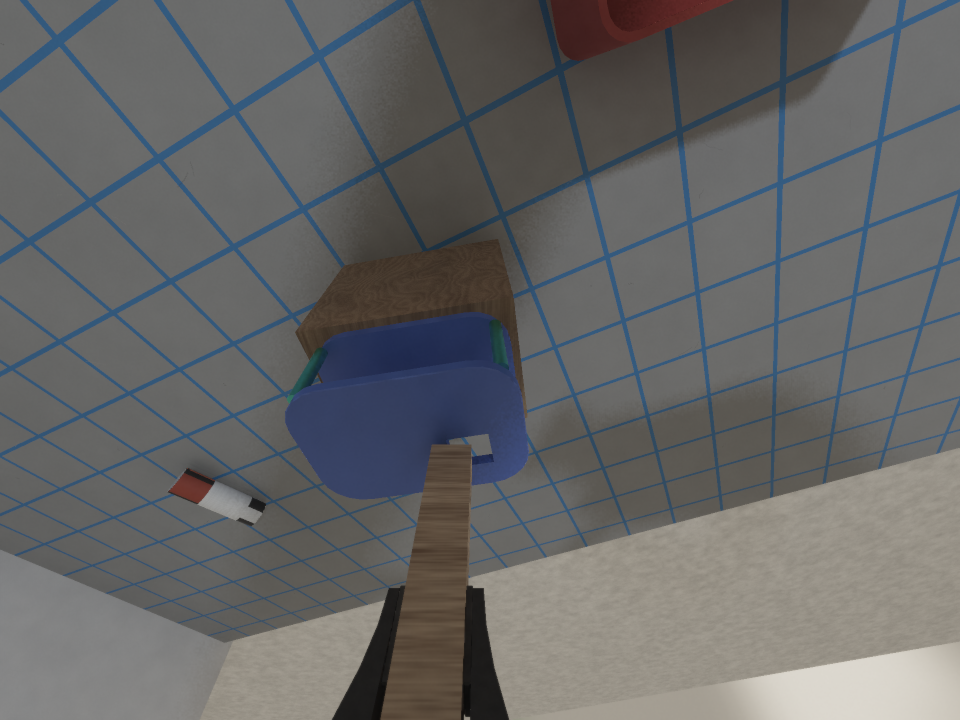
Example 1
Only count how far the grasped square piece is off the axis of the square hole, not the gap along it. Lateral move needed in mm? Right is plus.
6.9 mm

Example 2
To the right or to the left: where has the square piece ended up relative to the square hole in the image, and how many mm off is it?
To the left, 6.9 mm

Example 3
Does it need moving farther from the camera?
No.

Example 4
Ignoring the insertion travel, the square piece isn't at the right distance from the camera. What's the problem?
It's too far from the camera.

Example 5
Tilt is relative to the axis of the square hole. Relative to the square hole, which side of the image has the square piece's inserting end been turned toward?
Right

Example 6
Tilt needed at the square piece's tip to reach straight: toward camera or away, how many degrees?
Toward, 8°

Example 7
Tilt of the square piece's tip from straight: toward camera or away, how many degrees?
Away, 8°

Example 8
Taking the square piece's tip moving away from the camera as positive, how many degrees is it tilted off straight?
8°

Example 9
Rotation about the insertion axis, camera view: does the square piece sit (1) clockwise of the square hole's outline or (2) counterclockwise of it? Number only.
1

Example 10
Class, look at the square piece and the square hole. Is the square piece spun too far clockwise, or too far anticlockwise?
clockwise

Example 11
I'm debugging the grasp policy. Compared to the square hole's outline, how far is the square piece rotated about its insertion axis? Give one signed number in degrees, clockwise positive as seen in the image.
9°
